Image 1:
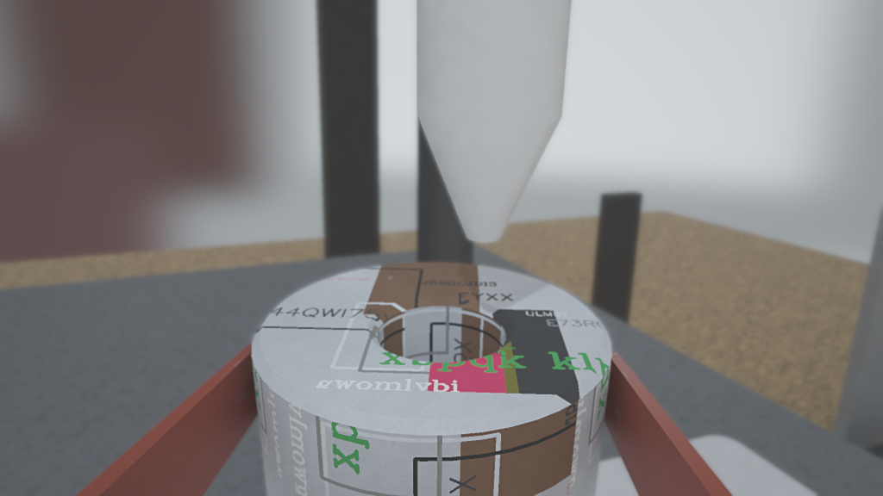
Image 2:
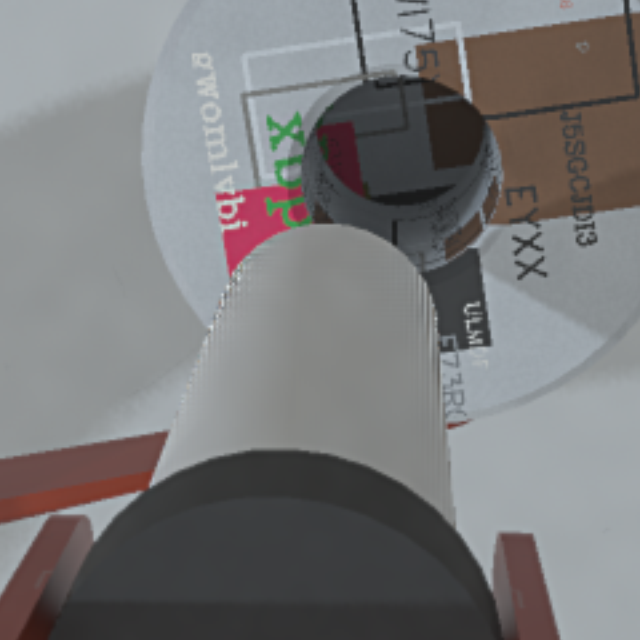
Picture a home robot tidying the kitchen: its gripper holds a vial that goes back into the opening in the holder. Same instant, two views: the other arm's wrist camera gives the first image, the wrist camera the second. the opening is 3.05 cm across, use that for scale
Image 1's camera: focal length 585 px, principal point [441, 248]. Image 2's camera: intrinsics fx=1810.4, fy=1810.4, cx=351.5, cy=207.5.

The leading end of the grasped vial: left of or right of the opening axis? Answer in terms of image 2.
left
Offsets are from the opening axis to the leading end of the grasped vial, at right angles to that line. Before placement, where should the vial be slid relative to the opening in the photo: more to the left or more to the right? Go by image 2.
It should be slid more to the right.
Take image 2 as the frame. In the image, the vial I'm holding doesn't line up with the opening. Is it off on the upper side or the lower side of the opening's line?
lower
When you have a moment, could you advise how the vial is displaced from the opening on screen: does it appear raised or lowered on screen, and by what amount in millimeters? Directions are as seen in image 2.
Lowered, 10 mm
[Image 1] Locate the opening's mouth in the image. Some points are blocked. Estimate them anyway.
[441, 325]
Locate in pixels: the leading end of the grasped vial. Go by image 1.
[483, 237]
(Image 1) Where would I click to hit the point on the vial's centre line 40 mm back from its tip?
[492, 27]
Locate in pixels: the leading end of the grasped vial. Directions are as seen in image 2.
[333, 283]
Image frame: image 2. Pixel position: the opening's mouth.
[401, 178]
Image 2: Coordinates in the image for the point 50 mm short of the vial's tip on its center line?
[318, 393]
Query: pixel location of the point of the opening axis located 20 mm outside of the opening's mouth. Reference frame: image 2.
[401, 203]
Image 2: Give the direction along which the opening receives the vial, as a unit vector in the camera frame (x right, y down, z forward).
[0.02, -0.19, 0.98]
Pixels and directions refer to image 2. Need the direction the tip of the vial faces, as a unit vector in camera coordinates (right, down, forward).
[0.02, -0.20, 0.98]
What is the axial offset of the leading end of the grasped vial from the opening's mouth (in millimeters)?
26 mm
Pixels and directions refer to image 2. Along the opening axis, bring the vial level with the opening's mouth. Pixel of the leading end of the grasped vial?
[338, 244]
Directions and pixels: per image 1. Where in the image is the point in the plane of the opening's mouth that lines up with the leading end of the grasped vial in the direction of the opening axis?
[479, 348]
